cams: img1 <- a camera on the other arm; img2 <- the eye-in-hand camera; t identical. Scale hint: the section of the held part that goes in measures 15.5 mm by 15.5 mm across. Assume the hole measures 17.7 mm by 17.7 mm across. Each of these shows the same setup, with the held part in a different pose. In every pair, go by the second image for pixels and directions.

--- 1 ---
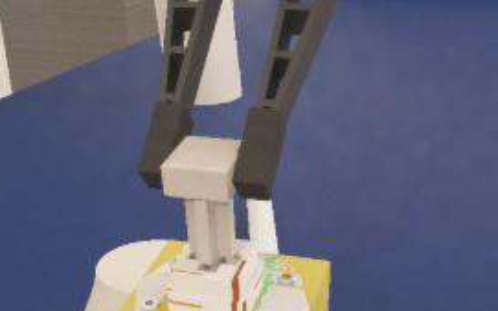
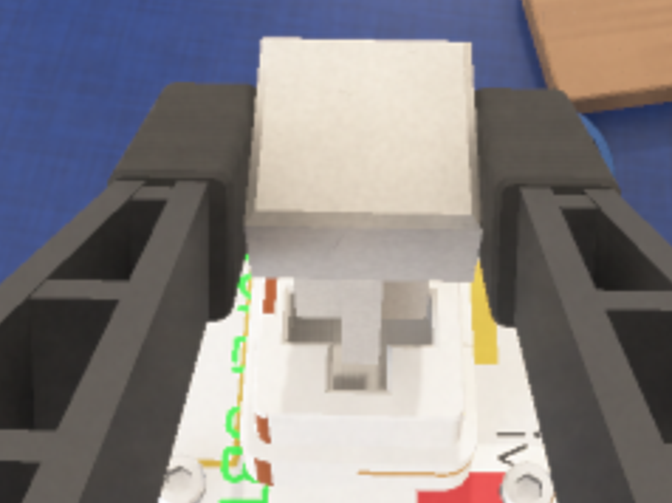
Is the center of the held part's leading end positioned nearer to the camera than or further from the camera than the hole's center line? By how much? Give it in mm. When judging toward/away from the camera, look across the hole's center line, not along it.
further, 0.9 mm
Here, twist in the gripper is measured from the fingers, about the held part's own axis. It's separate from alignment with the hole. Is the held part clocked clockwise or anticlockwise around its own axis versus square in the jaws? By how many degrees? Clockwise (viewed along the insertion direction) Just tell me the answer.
0 degrees
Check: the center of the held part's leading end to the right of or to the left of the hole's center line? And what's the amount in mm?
0.0 mm
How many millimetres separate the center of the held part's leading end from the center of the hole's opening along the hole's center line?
2.2 mm

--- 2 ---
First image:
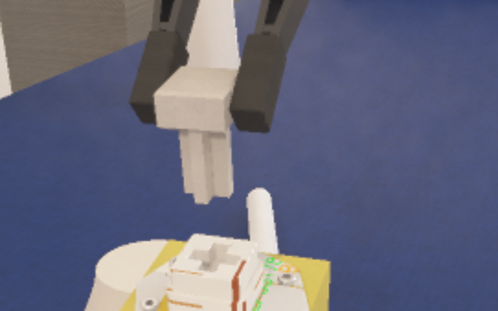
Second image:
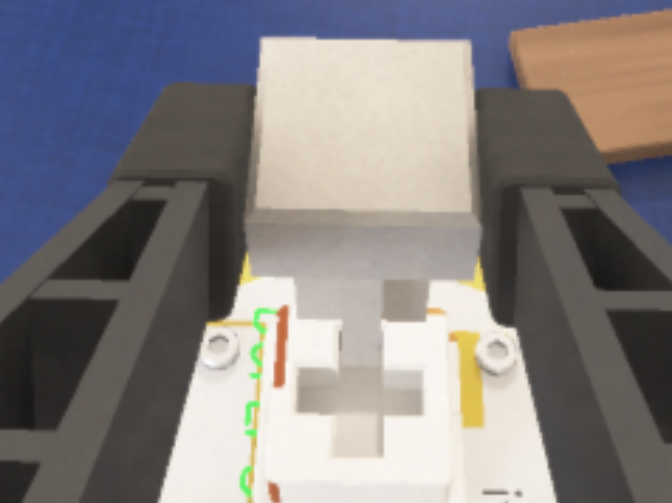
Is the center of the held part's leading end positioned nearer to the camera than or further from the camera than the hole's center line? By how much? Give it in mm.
0.0 mm
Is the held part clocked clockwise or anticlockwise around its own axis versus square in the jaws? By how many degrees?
0 degrees
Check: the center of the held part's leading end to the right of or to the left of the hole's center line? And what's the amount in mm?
0.0 mm
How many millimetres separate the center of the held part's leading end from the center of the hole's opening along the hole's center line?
25.5 mm

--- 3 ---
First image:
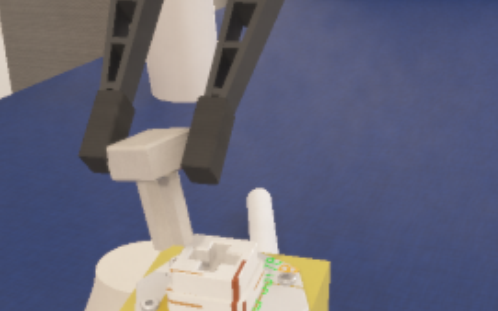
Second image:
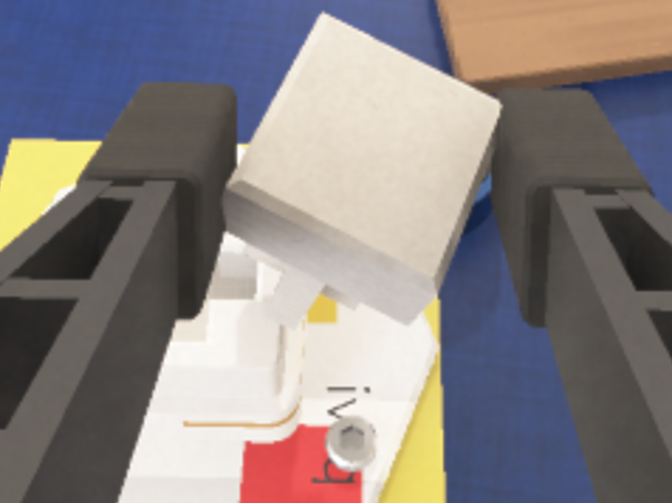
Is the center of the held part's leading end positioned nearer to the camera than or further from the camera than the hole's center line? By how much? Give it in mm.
nearer, 3.7 mm
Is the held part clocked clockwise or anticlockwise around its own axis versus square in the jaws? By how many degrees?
clockwise, 23 degrees
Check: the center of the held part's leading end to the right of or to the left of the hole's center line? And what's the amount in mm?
right, 14.6 mm
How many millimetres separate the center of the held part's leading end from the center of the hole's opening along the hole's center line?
3.1 mm

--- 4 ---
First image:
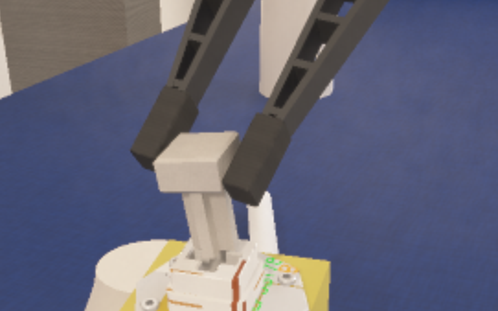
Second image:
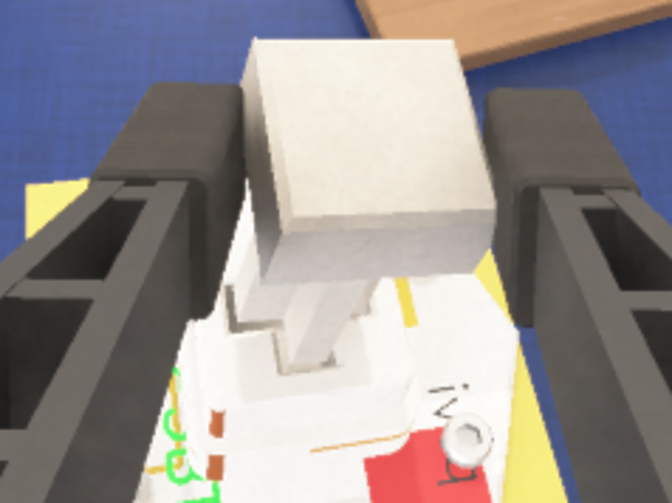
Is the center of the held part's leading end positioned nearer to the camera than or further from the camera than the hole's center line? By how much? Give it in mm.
nearer, 1.8 mm
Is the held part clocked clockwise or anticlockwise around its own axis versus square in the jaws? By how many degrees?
anticlockwise, 12 degrees
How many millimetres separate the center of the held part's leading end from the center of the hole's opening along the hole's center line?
2.7 mm
